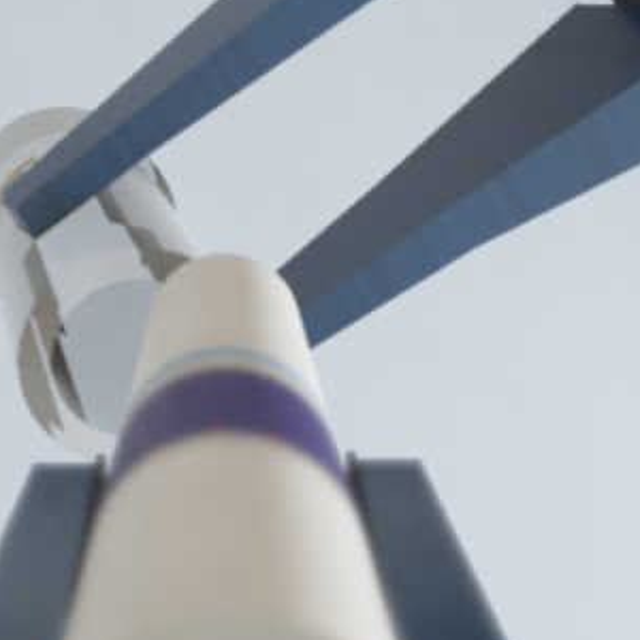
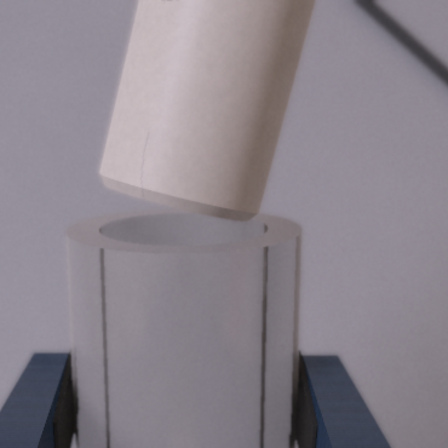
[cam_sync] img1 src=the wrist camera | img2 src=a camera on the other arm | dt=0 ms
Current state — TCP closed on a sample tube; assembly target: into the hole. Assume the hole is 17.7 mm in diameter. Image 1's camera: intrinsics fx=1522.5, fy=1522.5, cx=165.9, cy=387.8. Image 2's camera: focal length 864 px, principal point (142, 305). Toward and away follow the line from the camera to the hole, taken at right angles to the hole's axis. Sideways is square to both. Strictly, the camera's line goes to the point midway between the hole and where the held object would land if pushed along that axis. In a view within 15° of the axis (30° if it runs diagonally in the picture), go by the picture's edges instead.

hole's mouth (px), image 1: (134, 359)
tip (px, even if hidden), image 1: (223, 325)
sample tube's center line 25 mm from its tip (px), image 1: (224, 377)
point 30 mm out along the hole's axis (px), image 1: (190, 480)
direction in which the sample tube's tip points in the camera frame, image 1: [0.03, -0.22, 0.97]
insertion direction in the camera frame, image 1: [-0.18, -0.37, 0.91]
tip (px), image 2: (176, 202)
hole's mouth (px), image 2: (183, 227)
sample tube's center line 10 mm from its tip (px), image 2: (203, 95)
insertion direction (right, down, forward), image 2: [0.02, 0.96, 0.28]
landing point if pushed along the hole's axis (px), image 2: (176, 247)
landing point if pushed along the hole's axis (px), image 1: (214, 311)

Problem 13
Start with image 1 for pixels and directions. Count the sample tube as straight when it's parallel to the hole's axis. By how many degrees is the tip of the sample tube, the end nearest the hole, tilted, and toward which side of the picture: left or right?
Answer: 7° to the right

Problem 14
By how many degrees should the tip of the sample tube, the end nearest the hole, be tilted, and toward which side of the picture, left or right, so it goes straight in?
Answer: 7° to the left

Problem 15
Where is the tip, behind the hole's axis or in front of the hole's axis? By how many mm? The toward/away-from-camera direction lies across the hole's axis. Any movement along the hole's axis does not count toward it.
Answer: 0 mm

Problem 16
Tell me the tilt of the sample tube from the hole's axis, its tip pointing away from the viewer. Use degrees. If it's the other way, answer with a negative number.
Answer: 14

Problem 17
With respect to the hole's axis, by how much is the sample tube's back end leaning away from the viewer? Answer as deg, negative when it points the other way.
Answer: -14

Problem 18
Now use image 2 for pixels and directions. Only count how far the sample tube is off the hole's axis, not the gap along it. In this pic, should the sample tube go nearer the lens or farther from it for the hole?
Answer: Farther

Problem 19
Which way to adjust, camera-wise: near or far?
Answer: Far.

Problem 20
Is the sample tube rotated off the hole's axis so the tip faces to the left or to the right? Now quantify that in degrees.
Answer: left, 15 degrees

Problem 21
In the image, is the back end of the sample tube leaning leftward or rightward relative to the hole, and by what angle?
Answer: Rightward, 15°

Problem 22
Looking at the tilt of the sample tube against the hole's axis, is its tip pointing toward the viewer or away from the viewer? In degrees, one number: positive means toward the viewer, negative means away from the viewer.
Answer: 5

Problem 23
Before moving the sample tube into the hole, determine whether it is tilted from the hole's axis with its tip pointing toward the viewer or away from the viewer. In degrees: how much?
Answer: toward, 5 degrees
